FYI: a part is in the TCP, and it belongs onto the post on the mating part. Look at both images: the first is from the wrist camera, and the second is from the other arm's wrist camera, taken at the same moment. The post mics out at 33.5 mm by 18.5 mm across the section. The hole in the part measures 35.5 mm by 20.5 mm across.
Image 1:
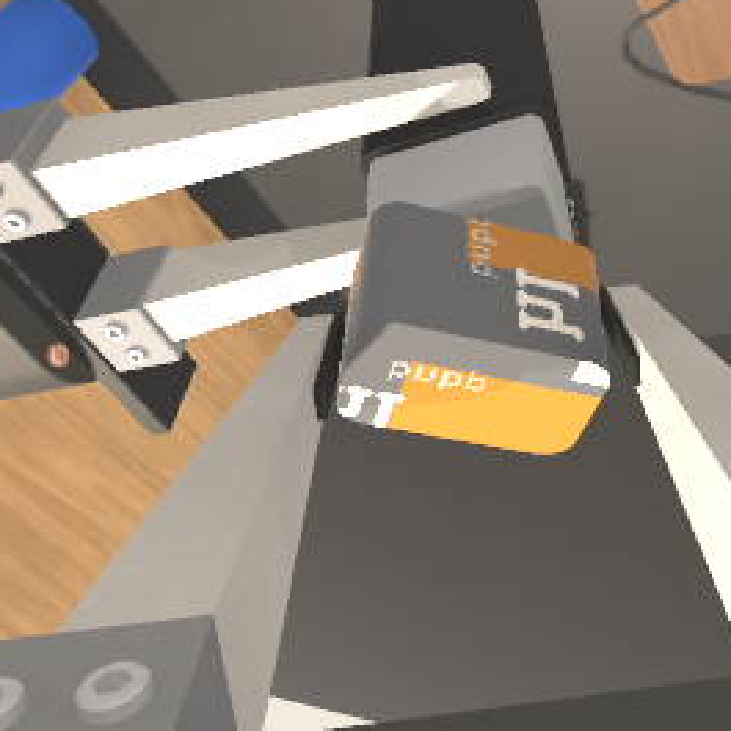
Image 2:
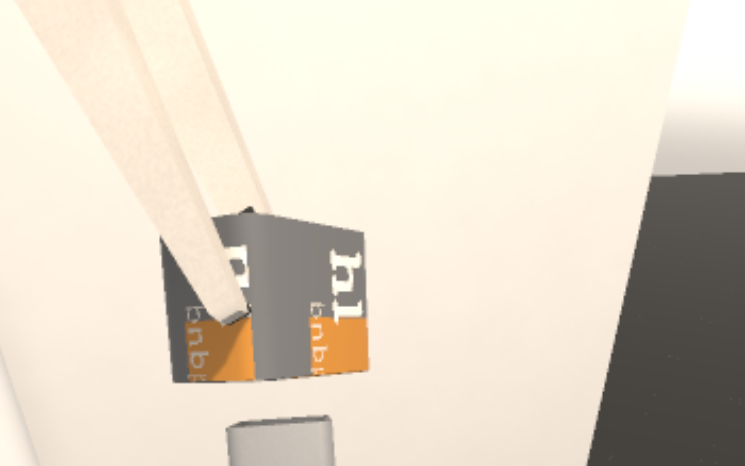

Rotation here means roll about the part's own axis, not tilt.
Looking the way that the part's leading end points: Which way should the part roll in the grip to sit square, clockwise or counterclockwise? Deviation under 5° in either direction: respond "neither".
counterclockwise

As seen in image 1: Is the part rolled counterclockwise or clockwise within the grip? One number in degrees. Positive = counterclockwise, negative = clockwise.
-21

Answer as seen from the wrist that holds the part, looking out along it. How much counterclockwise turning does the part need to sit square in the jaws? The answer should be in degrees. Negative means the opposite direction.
21

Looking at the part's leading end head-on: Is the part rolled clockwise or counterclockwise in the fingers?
counterclockwise
